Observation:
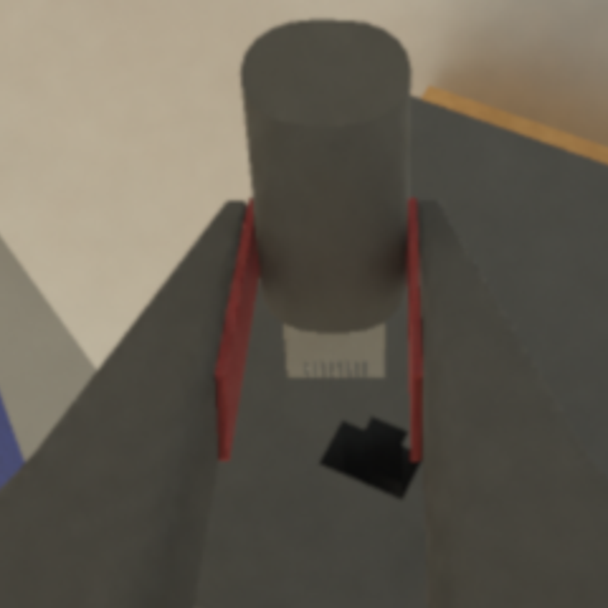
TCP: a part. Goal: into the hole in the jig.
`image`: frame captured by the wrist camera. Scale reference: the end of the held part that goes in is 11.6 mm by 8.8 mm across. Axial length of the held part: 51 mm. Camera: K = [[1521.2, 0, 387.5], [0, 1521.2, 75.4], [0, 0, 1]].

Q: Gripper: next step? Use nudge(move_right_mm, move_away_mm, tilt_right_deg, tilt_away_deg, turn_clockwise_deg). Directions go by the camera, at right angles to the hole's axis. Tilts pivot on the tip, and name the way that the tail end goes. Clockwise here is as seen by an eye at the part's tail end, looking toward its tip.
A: nudge(4.0, -3.2, 0, 0, 25)
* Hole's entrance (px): [371, 459]
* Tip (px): [336, 354]
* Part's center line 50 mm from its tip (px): [326, 77]
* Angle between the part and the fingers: 64°
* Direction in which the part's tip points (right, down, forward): [0.00, 0.68, 0.74]
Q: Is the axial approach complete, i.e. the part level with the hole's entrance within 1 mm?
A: No
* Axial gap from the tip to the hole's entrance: 21 mm
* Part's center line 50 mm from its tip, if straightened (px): [324, 79]
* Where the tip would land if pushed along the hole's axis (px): [340, 438]
